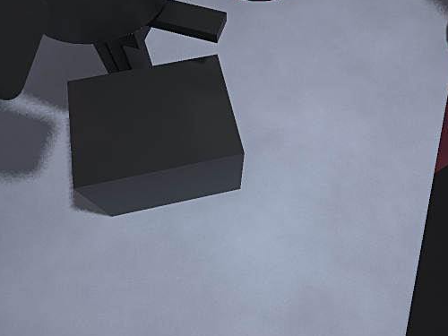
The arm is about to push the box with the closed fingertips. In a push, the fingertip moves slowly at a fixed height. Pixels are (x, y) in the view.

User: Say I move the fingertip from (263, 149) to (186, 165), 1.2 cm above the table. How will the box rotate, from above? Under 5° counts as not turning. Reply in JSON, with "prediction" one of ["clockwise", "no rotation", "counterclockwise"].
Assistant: {"prediction": "clockwise"}

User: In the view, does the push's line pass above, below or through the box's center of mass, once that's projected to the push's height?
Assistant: Below it

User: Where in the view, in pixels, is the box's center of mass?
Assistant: (161, 140)
